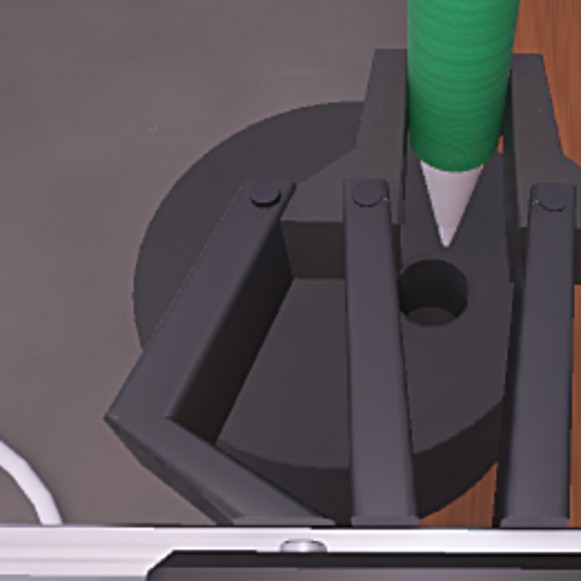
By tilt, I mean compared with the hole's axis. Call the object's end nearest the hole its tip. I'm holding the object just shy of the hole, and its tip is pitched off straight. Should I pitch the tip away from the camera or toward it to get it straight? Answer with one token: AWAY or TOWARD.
TOWARD

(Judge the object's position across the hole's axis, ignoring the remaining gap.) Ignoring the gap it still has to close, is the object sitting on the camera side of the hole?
No

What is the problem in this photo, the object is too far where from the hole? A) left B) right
B

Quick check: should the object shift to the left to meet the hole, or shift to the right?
It should shift to the left.
